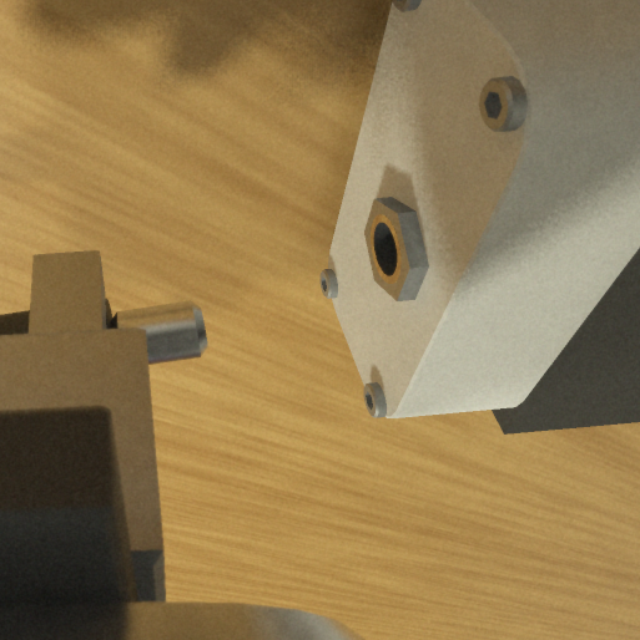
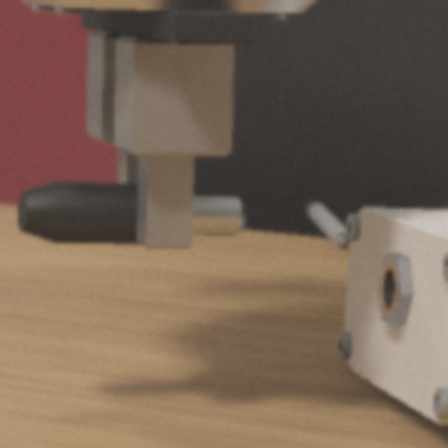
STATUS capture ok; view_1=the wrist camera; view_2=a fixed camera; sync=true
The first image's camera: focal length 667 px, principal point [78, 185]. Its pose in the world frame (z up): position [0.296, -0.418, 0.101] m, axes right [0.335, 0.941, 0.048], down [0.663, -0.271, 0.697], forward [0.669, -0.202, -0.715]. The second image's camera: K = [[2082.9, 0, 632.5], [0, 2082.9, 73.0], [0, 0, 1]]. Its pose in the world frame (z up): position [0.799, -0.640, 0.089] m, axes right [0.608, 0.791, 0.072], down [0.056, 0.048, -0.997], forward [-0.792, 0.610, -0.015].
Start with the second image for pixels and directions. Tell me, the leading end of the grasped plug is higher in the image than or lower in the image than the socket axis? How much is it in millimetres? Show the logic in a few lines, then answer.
Tip at [241, 216], socket at [389, 289]
Gap along the axis ≈ 33.8 mm
Pushed straight in, it lands at [388, 221]
Its miss has a component of 67.3 px up in the image
Scale that way ≈ 4.44 px/mm
Offset = 67.3 / 4.44 = 15.2 mm
Answer: Higher, 15.2 mm
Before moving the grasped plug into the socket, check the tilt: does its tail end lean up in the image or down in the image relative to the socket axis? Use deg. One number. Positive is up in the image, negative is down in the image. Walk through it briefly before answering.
Tip at [241, 216]
30 mm back along its center line: [105, 213]
If it were straight, that would be at [103, 212]
The difference has a component of 1.1 px down in the image
At about 4.68 px/mm, that's 1.1 / 4.68 = 0.2 mm
Its tail end leans asin(0.2 / 30) = 0° that way
Answer: 0
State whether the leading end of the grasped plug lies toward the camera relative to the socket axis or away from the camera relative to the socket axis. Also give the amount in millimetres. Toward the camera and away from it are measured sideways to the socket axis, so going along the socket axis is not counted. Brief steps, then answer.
The second image: tip at [241, 216], socket at [389, 289]
The first image: tip at [204, 327], socket at [385, 248]
Let g be the gap along the axis, d the offset away from the second image's camera, and s the offset downward in the second image
s ≈ -15.2 mm
In the second image it looks 32.9 mm out along the axis: 0.95 g + 0.3 d + 0.01 s = 32.9
In the first image it looks 9.0 mm across the axis (down is positive): -0.7 d - 0.72 s = 9.0
Solving: g = 33.9 mm, d = 2.8 mm
Answer: Away, 2.8 mm
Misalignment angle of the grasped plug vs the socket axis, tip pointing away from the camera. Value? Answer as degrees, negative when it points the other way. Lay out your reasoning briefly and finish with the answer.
If it were straight, the grasped plug would be seen about 77° from end-on
It's seen about 72° from end-on
Its tail end leans 77 - 72 = 5° toward the camera, so its tip points away from the camera
Answer: 5
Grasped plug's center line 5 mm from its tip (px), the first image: [171, 332]
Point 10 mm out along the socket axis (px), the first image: [326, 254]
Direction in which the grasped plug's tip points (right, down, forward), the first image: [0.98, -0.17, -0.10]
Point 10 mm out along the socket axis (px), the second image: [346, 288]
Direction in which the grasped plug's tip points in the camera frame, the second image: [0.87, 0.06, 0.48]
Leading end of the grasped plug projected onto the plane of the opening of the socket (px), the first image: [428, 305]
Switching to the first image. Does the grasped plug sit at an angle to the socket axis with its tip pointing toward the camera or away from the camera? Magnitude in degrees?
Toward, 4°
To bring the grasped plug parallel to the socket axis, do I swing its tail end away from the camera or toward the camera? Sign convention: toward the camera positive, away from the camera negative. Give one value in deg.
4
